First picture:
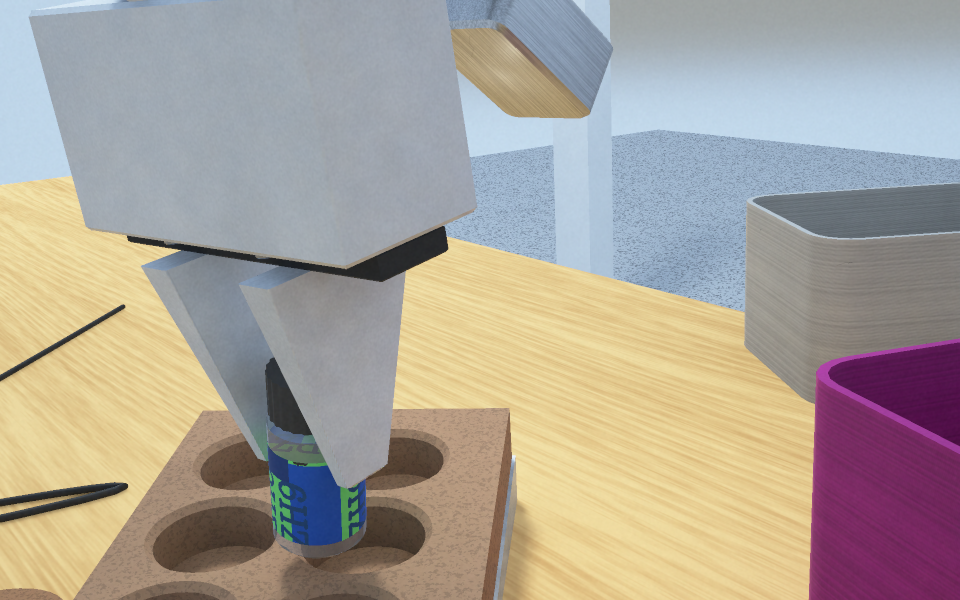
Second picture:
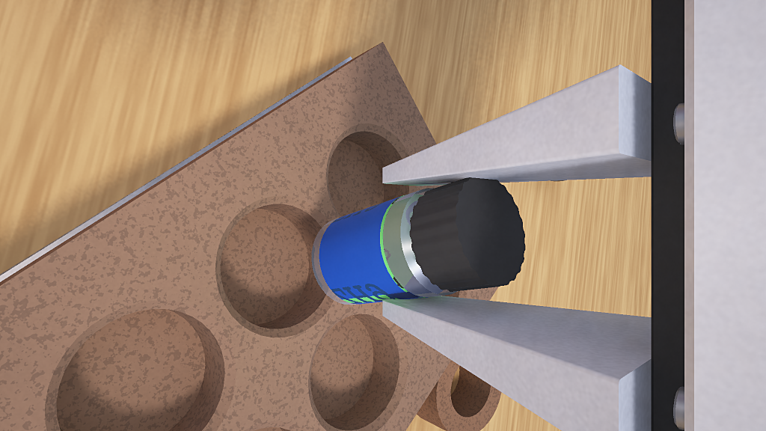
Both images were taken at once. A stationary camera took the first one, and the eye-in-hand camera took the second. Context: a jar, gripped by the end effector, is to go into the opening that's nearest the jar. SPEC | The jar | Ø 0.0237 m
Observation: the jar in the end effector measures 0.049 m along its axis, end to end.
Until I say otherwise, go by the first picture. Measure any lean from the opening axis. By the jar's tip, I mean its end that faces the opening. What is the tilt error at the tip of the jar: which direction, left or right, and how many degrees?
Left, 3.6°

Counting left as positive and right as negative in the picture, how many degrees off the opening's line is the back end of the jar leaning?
-3.6°

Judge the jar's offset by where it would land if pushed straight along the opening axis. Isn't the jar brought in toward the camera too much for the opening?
Yes

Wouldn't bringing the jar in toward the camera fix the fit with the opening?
No

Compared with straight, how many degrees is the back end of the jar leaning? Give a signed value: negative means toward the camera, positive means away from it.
-5.9°

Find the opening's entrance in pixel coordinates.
(362, 533)

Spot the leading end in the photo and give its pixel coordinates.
(320, 533)

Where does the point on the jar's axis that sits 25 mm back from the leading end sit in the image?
(316, 452)

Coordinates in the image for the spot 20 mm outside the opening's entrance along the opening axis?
(355, 467)

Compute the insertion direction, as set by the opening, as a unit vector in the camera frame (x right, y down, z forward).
[0.05, 0.93, 0.36]

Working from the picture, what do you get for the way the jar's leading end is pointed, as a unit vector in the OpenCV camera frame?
[-0.02, 0.90, 0.44]

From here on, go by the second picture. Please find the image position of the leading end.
(344, 261)

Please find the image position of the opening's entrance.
(285, 265)

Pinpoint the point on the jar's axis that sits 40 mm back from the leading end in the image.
(456, 236)

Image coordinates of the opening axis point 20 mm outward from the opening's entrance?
(327, 265)

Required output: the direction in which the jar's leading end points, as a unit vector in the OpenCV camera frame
[-0.65, 0.20, 0.73]

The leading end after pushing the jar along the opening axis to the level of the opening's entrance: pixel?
(329, 261)

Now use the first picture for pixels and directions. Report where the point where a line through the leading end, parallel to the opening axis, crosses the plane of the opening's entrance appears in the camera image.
(323, 557)
